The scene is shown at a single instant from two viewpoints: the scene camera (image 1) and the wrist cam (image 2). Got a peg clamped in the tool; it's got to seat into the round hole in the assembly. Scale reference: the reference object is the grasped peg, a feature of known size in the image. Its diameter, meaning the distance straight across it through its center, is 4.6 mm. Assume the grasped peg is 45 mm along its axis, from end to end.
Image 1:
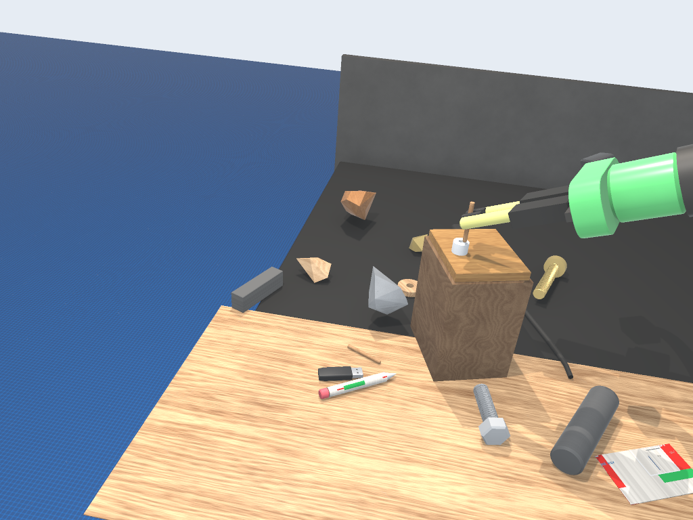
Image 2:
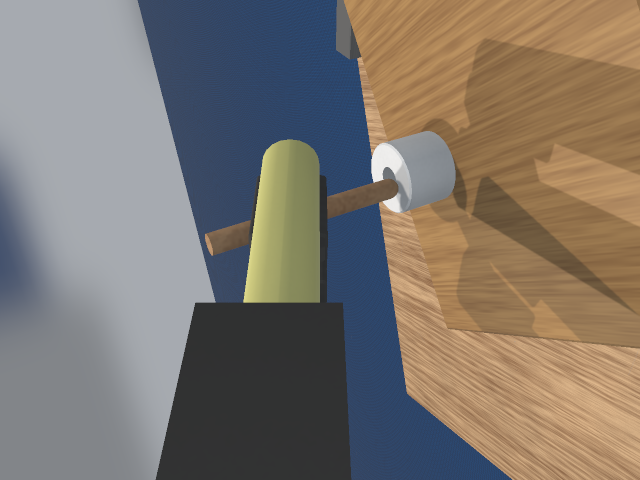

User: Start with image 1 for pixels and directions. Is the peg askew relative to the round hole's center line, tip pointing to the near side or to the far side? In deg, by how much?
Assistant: 0 degrees
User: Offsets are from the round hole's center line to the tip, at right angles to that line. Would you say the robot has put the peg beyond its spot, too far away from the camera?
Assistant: No
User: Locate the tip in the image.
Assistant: (464,242)
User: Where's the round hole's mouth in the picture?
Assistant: (461,241)
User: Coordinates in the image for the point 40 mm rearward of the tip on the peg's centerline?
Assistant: (471,206)
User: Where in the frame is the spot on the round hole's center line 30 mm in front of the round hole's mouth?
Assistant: (466,215)
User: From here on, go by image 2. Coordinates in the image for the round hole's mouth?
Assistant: (389,178)
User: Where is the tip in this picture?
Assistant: (396,186)
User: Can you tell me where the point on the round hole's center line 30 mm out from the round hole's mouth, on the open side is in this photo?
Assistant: (270,215)
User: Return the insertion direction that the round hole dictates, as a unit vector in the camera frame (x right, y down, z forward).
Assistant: [0.89, -0.29, 0.36]
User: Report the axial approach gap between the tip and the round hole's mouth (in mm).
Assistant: 0.1 mm
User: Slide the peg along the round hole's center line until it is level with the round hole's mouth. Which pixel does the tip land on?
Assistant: (397,186)
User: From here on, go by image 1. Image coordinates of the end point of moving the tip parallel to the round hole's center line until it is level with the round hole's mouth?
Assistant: (464,242)
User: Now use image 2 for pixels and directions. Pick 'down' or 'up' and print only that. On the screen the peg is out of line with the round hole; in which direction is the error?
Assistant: down
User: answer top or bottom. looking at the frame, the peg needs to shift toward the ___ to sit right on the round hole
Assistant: top
